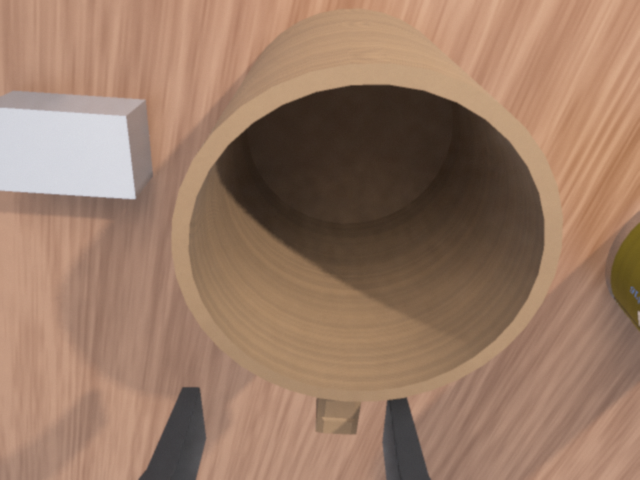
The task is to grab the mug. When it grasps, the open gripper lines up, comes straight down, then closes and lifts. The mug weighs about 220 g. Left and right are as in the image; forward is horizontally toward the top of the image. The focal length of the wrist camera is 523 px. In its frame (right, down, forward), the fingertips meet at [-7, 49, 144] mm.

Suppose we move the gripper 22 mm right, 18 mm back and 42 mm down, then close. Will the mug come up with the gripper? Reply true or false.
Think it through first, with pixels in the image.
Open fingertips: [294, 358] and [432, 362]
Their height above the table: 39 mm
Way in: clear.
The fingers overlap it by 40 mm from their tips.
Width at the pads: 11 mm
Once gripped, the pads press on it head-on.
Weight: about 220 g
Center of mass: [351, 188], 60 mm horizontally from the middle of where it's gripped
The pads can hold that.
Answer: true

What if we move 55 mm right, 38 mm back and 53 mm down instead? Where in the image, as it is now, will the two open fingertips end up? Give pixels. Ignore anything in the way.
[378, 378] and [503, 381]

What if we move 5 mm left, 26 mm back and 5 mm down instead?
[198, 461] and [360, 465]
